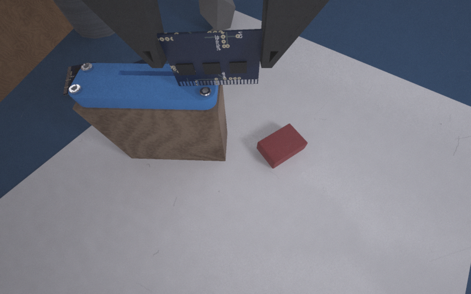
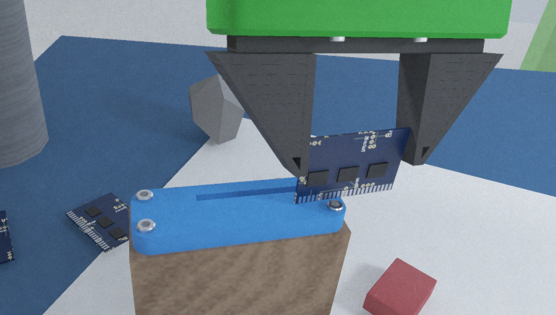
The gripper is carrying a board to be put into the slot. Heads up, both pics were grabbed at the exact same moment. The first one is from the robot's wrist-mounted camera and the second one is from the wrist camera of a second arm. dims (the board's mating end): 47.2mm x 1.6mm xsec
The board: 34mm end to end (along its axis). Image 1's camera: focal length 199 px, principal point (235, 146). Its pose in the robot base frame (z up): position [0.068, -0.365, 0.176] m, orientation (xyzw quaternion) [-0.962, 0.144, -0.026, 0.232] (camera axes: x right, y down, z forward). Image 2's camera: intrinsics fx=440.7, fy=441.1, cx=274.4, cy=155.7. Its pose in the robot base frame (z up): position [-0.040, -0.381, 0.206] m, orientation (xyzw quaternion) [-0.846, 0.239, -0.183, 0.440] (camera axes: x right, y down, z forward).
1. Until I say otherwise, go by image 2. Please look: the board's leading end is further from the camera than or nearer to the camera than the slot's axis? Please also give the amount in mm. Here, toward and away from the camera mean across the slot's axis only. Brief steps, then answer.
Image 2: bottom at (344, 195), slot at (253, 192)
Image 1: bottom at (218, 84), slot at (157, 73)
Let g be the gap along the axis, d the offset away from image 2's camera, and s the offset to the right in image 2
s ≈ 39.6 mm
In image 2 it looks 2.2 mm out along the axis: 0.79 g + 0.61 d - 0.08 s = 2.2
In image 1 it looks 29.8 mm across the axis (right is positive): 0.8 d + 0.59 s = 29.8
Solving: g = 0.6 mm, d = 8.0 mm
=> 8.0 mm further

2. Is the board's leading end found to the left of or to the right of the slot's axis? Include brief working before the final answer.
Bottom at (344, 195), slot at (253, 192)
Gap along the axis ≈ 0.8 mm
Pushed straight in, it lands at (343, 197)
Its miss has a component of 89.9 px to the right
Scale that way ≈ 2.27 px/mm
Offset = 89.9 / 2.27 = 39.6 mm
=> Right

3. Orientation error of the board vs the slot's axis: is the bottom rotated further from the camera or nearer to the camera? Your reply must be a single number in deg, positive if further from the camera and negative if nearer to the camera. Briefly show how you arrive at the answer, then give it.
If it were straight, the board would be seen about 54° from end-on
It's seen about 50° from end-on
Its upper end leans 54 - 50 = 4° nearer to the camera, so its bottom points further from the camera
=> 4

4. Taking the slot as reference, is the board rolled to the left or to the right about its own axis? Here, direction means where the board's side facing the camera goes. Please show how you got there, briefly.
Across its bottom, its midline runs from (295, 203) to (389, 188)
Matched to the slot, that would run from (294, 201) to (390, 190)
So it's rolled about 2° to the right
=> Right
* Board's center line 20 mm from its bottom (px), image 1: (213, 56)
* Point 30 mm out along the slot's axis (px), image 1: (134, 25)
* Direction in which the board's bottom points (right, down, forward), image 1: [0.04, 0.40, 0.91]
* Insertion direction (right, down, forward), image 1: [0.02, 0.45, 0.89]
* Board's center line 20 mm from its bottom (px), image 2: (352, 160)
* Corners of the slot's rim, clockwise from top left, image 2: (195, 195), (305, 185), (308, 190), (196, 200)
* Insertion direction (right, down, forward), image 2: [-0.10, 0.83, 0.55]
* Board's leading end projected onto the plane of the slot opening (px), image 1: (218, 85)
